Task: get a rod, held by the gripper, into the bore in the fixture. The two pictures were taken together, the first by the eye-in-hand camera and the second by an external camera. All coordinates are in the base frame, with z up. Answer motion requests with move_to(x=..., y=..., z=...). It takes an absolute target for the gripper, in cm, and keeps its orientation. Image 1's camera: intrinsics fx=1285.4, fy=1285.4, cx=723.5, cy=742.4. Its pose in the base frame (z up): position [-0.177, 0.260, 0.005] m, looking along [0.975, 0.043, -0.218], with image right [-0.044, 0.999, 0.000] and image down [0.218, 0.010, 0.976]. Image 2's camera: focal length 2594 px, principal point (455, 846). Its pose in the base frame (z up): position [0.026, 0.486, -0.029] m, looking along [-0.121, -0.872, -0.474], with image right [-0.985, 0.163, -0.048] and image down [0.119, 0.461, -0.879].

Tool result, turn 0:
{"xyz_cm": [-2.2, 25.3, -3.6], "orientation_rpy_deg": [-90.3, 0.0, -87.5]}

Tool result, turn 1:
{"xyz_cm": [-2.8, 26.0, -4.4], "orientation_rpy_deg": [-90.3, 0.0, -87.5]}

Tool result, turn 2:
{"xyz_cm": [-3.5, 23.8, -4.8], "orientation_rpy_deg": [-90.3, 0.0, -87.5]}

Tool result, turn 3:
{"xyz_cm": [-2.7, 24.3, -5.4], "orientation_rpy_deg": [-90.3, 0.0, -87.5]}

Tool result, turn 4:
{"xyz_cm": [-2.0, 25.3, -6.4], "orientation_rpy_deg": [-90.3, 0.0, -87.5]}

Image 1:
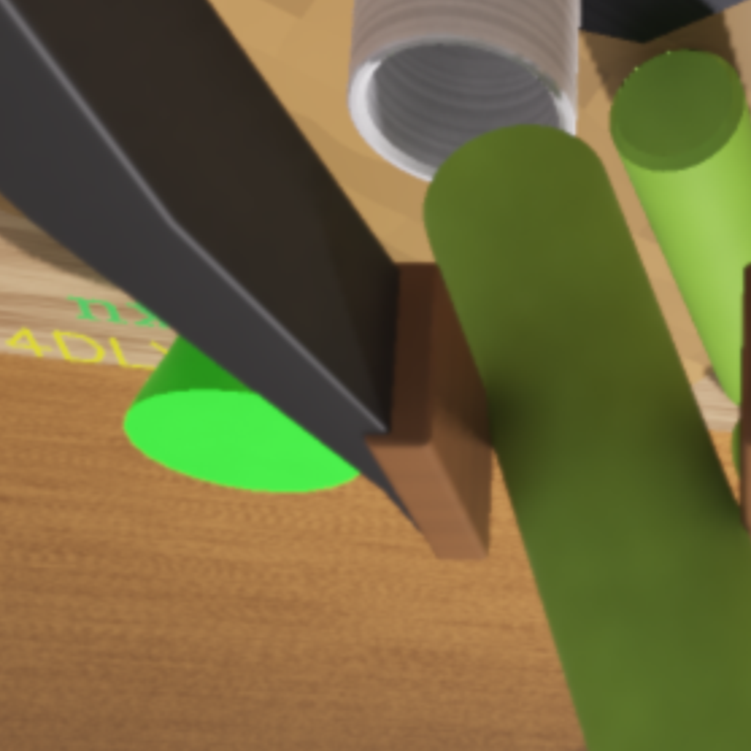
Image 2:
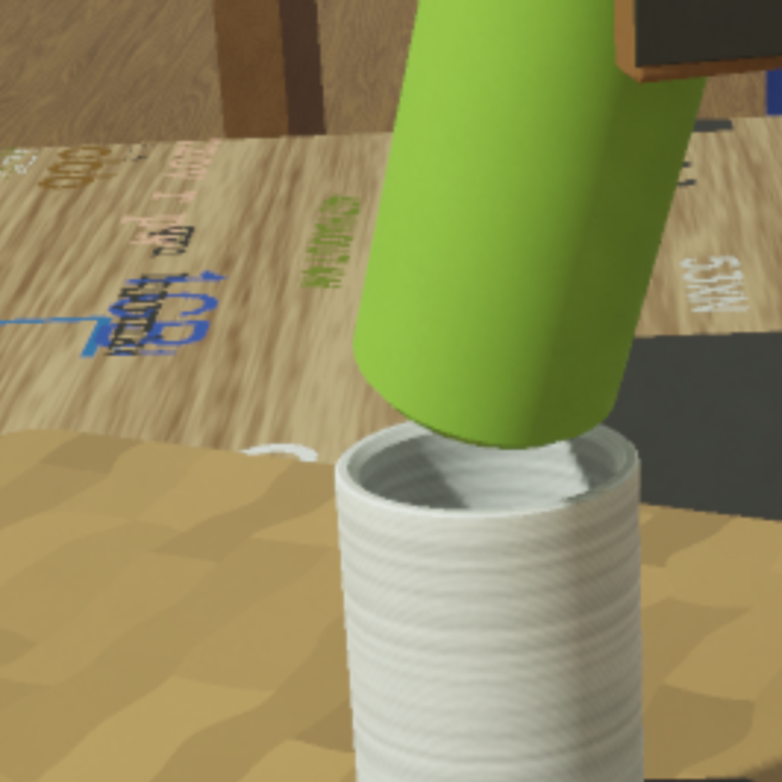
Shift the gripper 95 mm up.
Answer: move_to(x=-2.0, y=25.3, z=3.1)
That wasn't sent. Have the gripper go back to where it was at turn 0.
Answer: move_to(x=-2.2, y=25.3, z=-3.6)
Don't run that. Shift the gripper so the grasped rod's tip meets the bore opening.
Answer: move_to(x=-2.1, y=24.5, z=-7.5)
